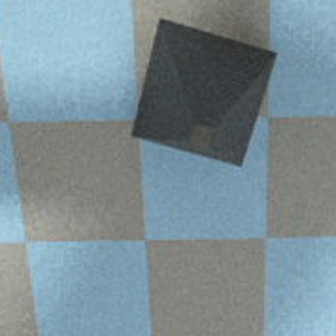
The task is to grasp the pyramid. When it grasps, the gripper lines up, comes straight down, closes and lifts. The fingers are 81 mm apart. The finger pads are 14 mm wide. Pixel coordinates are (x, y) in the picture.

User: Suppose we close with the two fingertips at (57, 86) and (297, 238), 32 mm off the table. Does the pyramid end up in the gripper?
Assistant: No
